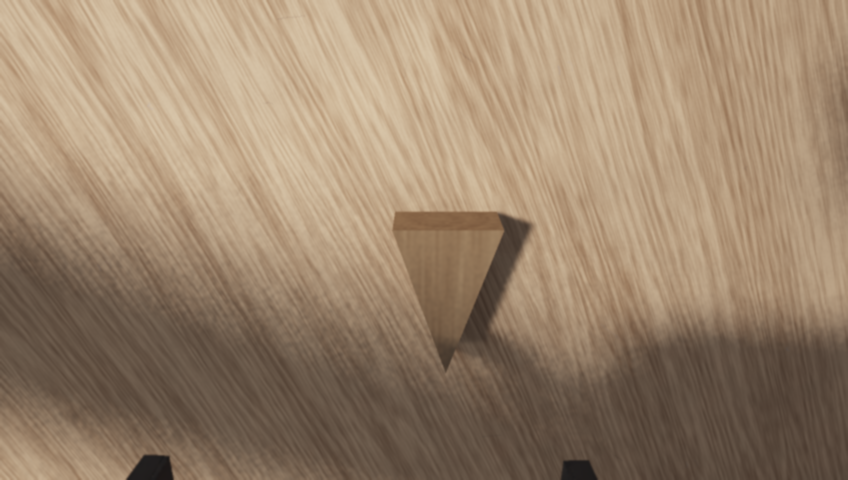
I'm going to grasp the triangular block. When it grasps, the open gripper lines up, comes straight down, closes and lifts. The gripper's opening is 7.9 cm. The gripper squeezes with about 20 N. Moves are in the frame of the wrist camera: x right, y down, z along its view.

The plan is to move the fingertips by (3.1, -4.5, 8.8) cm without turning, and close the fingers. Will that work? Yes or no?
Yes

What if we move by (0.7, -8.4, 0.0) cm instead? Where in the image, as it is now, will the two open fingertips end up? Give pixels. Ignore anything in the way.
(209, 62) and (596, 69)

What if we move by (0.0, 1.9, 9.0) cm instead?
(284, 421) and (500, 424)

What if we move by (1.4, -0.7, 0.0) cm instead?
(243, 437) and (629, 442)

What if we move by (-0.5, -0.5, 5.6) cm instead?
(239, 379) and (497, 382)

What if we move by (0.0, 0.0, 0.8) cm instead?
(189, 458) and (551, 462)
